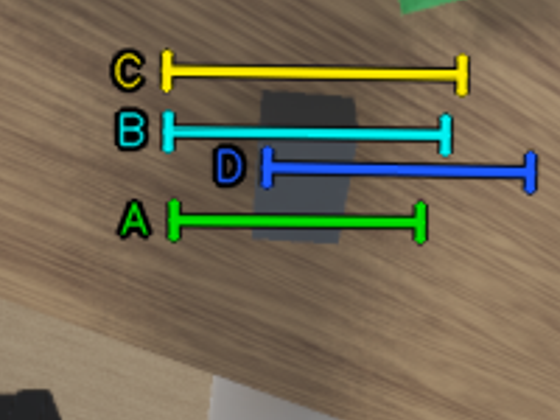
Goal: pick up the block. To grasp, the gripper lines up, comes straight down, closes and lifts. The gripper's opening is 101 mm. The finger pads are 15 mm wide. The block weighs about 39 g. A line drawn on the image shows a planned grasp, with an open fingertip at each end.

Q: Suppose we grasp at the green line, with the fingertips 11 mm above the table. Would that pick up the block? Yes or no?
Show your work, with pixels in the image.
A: Open fingertips: (174, 220) and (420, 222)
Way in: clear.
The fingers overlap it by 12 mm from their tips.
Width at the pads: 34 mm
Once gripped, the pads press on it head-on.
Weight: about 39 g
Center of mass: (301, 169), 25 mm horizontally from the middle of where it's gripped
The pads can hold that.
Answer: Yes
